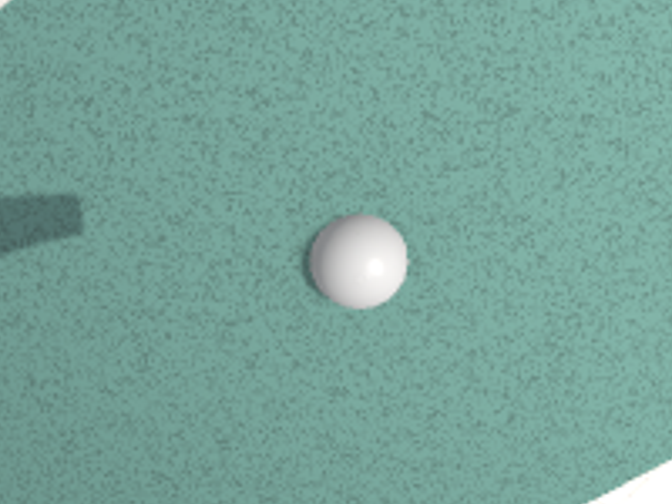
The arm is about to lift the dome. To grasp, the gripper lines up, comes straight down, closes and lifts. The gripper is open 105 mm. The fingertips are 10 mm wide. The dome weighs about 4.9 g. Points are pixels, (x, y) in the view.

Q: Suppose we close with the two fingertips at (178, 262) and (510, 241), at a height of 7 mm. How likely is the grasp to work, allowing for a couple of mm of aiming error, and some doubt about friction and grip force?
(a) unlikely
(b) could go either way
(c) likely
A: b
